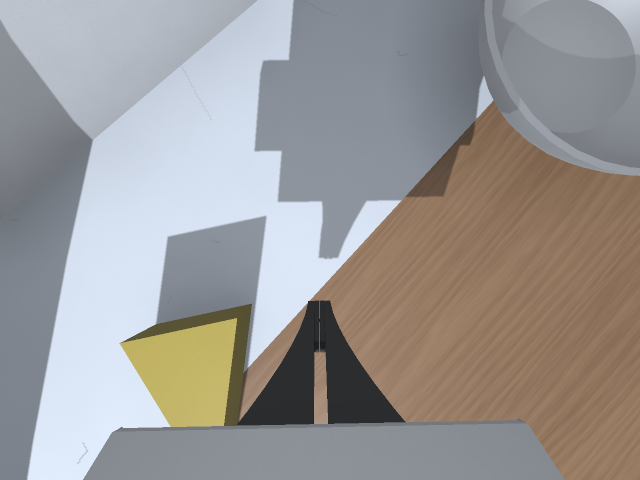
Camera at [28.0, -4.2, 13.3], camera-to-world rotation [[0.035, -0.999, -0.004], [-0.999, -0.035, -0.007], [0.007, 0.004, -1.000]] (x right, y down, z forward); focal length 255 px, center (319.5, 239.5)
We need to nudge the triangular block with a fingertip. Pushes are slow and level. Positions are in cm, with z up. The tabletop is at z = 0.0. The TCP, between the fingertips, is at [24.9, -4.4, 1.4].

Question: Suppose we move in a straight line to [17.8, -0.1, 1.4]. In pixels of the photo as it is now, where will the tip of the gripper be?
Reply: [222, 455]

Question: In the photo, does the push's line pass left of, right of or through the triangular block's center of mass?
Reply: Right of it

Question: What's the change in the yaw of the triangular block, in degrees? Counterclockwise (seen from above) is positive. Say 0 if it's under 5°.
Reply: -10

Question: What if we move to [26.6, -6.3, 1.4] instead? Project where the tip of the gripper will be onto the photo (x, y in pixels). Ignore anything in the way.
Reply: [361, 270]

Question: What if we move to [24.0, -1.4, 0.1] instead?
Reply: [262, 315]

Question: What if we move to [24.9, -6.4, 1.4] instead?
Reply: [362, 307]

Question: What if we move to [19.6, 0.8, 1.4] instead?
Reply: [204, 416]

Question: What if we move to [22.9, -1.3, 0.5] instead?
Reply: [256, 339]
